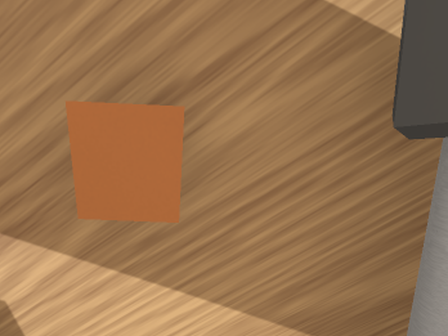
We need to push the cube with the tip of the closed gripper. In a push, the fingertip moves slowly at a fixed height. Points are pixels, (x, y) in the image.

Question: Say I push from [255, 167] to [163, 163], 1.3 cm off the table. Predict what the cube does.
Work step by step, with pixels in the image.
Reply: In the image, it goes mostly left.
The center of mass is at [133, 161].
The push's line passes through the center of mass.
Pushing left, through the center of mass, slides it with almost no turn.
Answer: It slides along with almost no turn.
